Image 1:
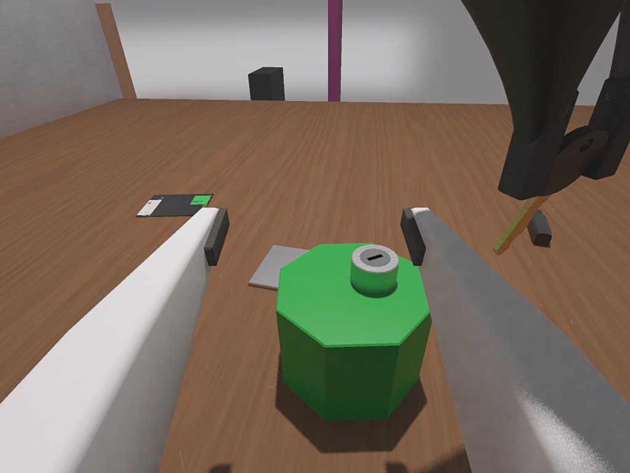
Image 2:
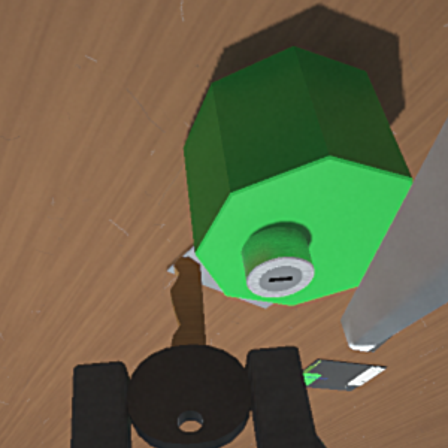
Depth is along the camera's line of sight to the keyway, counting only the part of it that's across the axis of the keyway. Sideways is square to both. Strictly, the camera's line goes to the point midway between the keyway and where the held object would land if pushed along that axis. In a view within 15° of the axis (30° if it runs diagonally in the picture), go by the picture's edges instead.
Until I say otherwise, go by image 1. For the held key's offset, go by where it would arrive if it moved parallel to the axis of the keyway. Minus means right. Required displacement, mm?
43 mm

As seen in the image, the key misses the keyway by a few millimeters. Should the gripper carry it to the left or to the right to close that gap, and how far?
To the left, 43 mm

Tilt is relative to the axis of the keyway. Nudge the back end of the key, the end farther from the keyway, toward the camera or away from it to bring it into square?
Away from it

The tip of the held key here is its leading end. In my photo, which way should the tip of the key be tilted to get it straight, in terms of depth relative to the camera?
Toward the camera

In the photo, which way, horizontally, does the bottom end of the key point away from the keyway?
Left

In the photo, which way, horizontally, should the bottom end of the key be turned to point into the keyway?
Right

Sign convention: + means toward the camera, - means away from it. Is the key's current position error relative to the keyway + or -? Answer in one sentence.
The error is +.
